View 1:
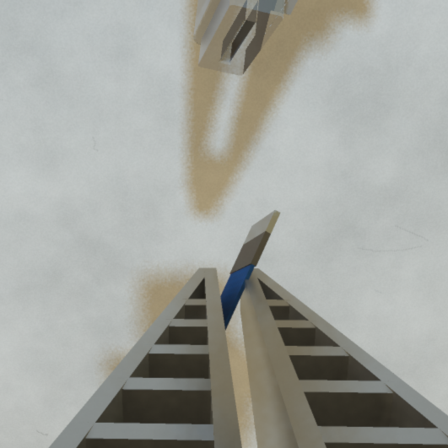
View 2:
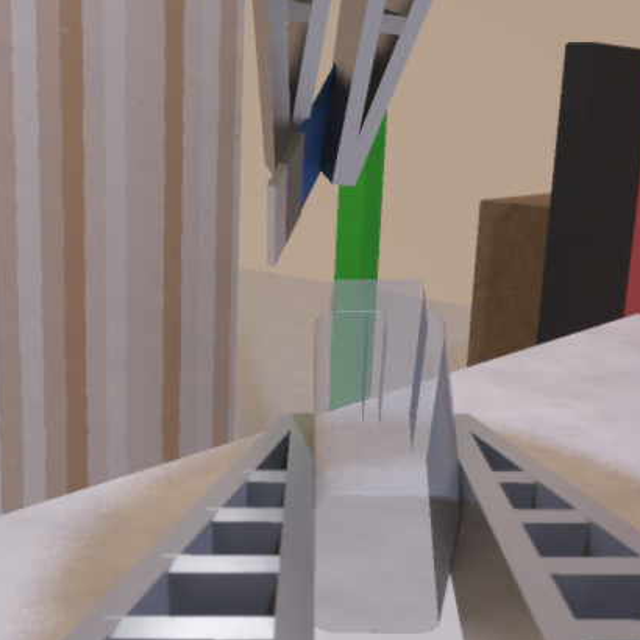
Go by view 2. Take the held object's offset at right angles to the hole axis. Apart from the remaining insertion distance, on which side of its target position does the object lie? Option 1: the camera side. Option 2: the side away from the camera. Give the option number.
2
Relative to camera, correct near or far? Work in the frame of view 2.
Near
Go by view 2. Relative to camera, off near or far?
Far
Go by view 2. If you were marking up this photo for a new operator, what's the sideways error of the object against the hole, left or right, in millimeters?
Left, 10.9 mm
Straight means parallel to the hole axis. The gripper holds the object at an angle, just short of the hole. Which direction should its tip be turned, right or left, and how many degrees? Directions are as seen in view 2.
Right, 19 degrees
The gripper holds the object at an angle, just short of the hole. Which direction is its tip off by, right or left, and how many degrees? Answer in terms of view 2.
Left, 19 degrees
